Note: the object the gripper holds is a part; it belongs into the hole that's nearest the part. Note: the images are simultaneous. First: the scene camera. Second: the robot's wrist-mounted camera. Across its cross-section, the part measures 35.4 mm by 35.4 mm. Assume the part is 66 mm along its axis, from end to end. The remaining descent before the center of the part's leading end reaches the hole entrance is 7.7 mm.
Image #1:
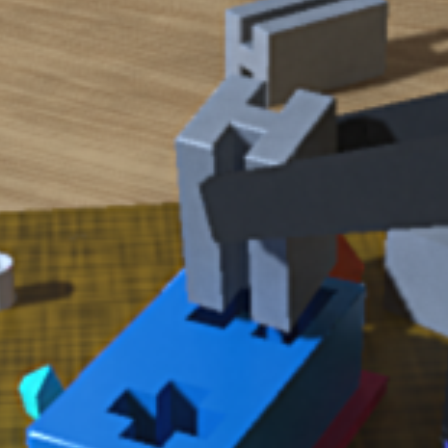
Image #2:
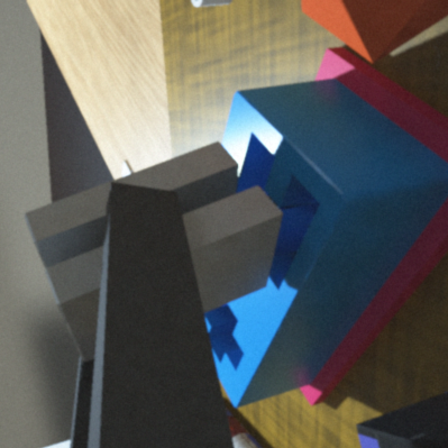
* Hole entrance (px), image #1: [262, 304]
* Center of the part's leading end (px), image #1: [262, 283]
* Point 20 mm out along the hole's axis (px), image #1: [263, 250]
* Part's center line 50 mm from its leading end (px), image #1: [257, 159]
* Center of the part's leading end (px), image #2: [244, 214]
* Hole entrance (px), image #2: [265, 212]
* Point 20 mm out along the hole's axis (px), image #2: [210, 223]
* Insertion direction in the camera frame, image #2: [0.95, -0.21, 0.25]
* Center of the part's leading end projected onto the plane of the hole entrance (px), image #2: [265, 210]
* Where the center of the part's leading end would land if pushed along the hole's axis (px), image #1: [262, 303]
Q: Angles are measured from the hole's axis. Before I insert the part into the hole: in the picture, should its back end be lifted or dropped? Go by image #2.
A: Lifted
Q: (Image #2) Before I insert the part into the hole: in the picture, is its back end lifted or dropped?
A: Dropped
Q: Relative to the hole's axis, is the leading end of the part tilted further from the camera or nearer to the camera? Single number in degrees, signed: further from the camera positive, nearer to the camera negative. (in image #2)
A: -7
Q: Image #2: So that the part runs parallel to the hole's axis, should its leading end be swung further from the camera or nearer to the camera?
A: Further
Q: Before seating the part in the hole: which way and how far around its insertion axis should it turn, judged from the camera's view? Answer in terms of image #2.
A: counterclockwise 2°
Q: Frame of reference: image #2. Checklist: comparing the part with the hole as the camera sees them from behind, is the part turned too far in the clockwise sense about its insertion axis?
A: Yes
